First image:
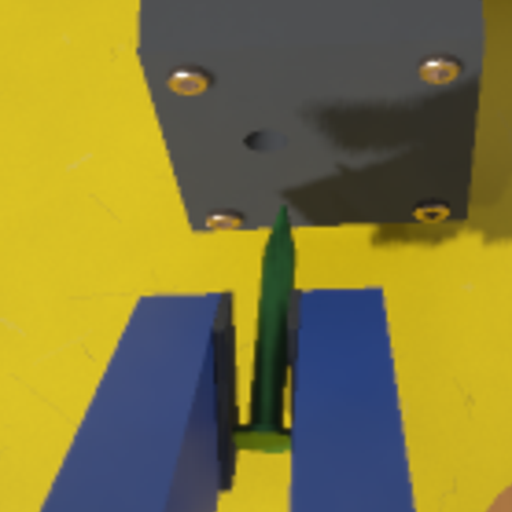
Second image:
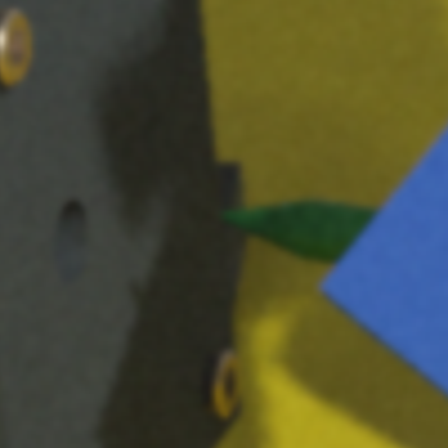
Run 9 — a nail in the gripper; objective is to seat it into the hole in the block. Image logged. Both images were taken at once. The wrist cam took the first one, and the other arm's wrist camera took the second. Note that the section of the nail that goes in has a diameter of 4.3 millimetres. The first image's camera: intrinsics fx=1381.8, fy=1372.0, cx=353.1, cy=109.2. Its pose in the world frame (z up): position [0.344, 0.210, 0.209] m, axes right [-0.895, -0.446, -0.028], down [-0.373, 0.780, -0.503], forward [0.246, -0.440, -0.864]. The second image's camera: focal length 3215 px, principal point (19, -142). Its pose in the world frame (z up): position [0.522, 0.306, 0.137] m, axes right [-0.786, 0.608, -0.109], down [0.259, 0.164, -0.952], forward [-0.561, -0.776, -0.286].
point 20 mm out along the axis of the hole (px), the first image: (266, 277)
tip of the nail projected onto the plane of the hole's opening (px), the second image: (81, 206)

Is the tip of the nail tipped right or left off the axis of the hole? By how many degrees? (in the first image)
right, 5 degrees

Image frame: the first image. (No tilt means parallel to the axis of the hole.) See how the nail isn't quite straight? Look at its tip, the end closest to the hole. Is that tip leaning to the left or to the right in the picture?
Right

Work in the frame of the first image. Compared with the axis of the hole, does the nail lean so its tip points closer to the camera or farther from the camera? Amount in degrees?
closer, 3 degrees
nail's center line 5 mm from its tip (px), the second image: (289, 226)
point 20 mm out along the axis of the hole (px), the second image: (341, 262)
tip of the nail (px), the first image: (283, 206)
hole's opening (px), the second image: (71, 242)

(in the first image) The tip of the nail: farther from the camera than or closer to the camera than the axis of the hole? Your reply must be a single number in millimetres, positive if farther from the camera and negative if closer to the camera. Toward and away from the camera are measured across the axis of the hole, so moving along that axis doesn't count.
-1.9
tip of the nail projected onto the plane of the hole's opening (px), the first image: (282, 134)
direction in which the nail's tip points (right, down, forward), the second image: [-0.87, -0.08, 0.48]
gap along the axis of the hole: 10.8 mm
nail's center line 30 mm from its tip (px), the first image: (264, 434)
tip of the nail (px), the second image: (223, 216)
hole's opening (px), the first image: (266, 141)
